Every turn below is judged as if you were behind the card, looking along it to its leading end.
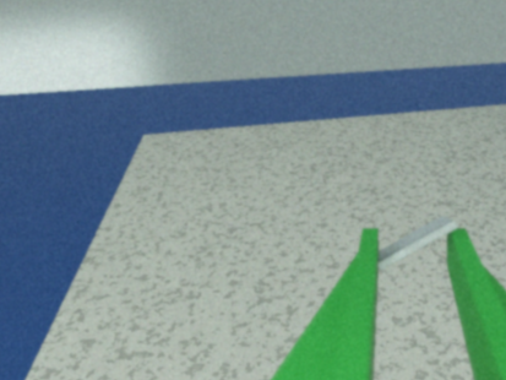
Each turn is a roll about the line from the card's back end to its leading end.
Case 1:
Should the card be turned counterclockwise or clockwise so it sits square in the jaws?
Clockwise
